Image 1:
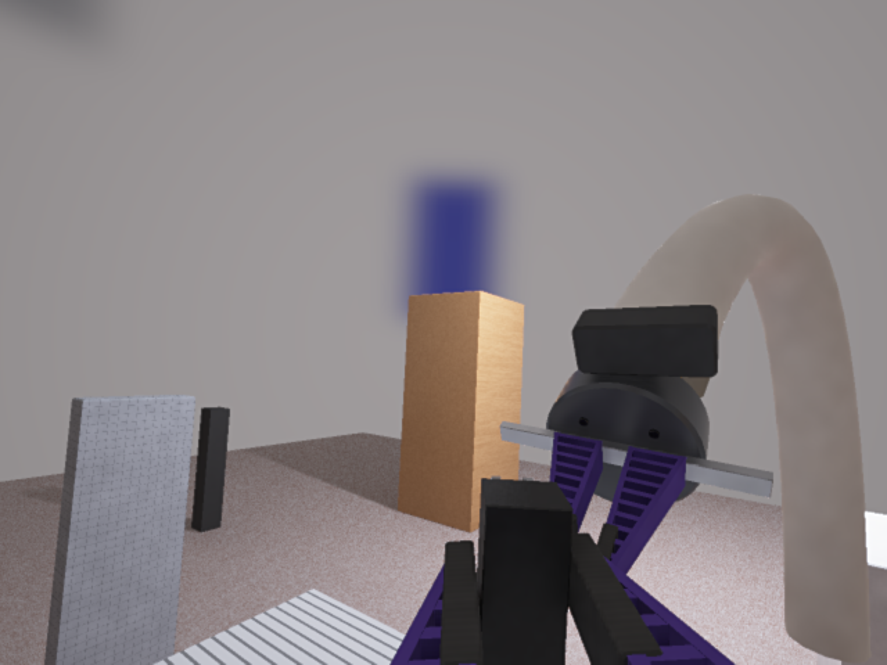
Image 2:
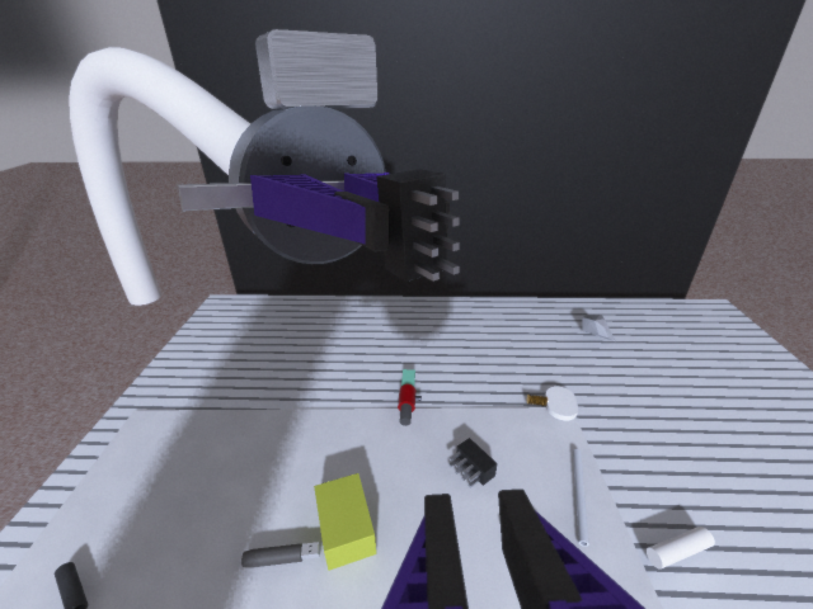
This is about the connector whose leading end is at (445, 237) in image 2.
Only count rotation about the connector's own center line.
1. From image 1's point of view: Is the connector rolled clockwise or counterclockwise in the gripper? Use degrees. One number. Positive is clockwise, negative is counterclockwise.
7
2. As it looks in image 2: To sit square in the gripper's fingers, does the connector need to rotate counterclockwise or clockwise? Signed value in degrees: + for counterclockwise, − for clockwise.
-7
